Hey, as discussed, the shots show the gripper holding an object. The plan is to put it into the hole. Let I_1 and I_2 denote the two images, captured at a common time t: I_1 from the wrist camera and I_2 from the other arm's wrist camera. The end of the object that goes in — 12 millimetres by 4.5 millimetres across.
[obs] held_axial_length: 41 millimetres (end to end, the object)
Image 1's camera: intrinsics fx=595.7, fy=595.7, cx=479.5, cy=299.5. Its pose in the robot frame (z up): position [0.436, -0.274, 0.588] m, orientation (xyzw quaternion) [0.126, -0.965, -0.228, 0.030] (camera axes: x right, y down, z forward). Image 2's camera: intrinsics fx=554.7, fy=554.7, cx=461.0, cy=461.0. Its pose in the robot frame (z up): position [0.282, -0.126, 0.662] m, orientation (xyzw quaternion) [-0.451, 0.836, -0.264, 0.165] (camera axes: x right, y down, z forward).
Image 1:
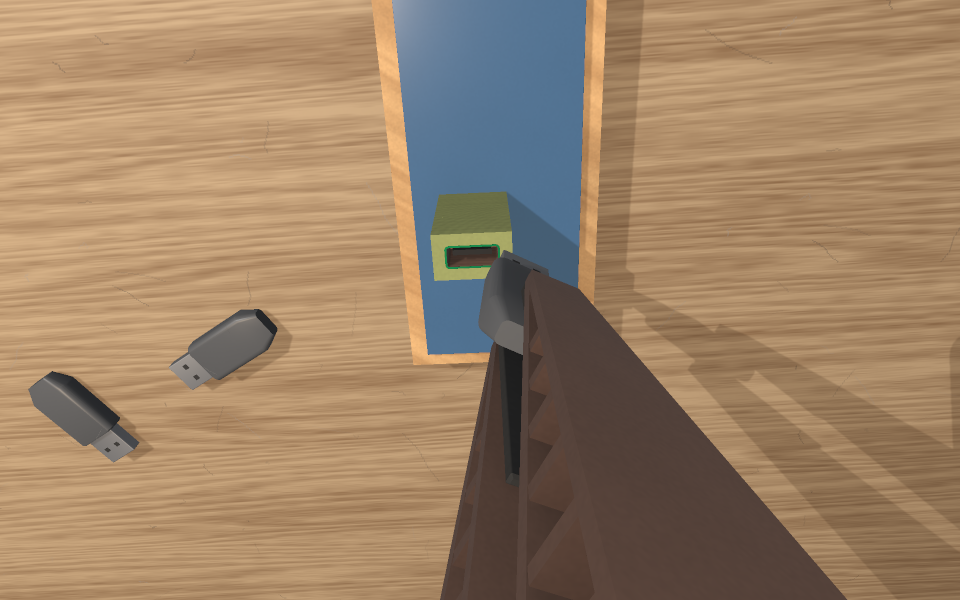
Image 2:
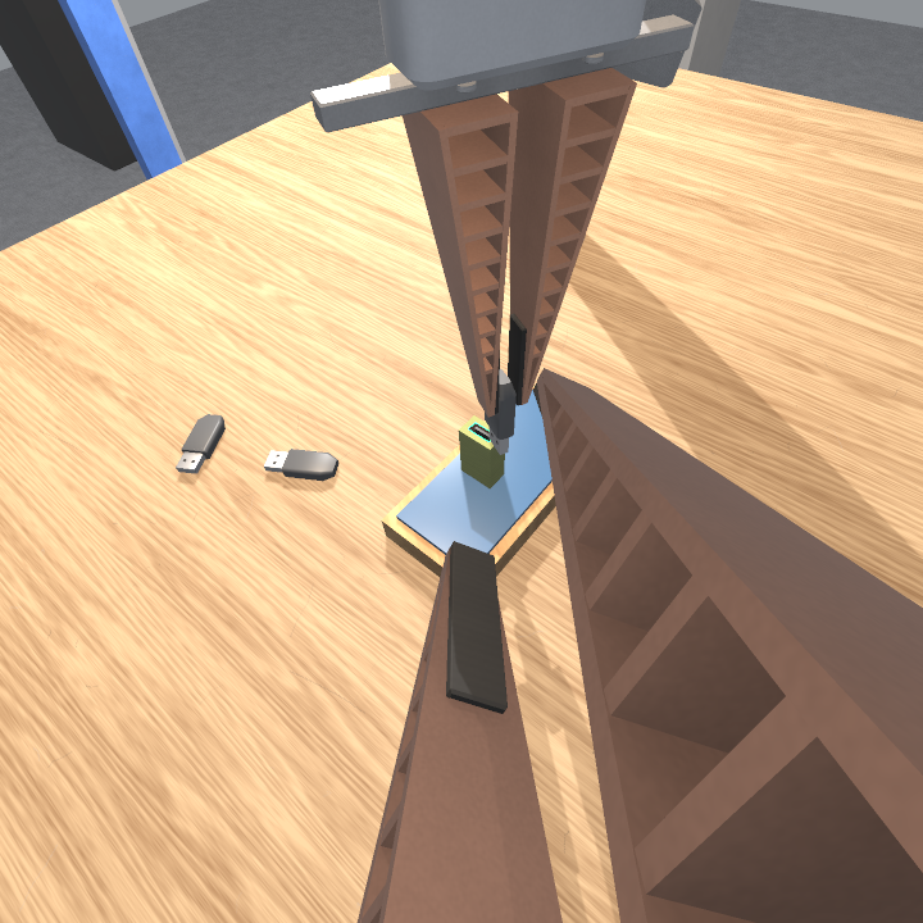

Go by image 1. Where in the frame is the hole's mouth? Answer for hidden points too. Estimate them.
(472, 256)

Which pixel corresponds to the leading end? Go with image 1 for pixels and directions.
(522, 267)

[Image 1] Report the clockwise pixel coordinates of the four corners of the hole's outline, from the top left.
(446, 248), (497, 245), (498, 264), (447, 267)

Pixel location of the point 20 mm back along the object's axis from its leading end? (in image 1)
(522, 297)

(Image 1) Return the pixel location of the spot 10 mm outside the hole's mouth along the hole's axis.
(471, 273)

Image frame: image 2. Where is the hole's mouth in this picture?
(482, 432)

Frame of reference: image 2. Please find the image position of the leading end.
(498, 445)

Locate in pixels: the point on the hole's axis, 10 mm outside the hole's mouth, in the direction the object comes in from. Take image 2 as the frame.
(481, 418)

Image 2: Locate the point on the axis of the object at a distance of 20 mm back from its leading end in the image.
(499, 414)

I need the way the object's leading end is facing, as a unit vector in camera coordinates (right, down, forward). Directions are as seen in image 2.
[0.03, 0.67, 0.74]

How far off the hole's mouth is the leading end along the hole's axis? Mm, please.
1.7 mm

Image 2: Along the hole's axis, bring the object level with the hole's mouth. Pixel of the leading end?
(498, 447)

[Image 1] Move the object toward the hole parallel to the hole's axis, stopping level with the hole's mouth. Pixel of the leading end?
(521, 264)

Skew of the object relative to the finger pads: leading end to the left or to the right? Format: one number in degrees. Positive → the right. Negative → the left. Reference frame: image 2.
-3

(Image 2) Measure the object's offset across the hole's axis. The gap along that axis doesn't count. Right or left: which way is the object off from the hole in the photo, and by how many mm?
Right, 7.9 mm

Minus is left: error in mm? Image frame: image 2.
7.9 mm

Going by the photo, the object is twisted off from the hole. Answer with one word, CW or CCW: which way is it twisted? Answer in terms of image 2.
CW

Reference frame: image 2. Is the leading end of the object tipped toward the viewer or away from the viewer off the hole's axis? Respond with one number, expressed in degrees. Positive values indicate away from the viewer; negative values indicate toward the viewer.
-6

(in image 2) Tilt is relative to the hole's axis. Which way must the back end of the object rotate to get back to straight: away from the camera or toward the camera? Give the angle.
Toward the camera, 6°

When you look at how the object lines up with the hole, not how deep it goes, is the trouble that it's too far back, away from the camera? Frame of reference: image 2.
No

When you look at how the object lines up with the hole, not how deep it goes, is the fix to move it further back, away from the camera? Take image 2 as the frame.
Yes

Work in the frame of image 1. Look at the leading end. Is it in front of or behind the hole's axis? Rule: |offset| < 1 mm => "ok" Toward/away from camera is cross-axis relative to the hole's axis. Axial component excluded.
behind

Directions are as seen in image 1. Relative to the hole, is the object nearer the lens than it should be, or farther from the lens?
Farther
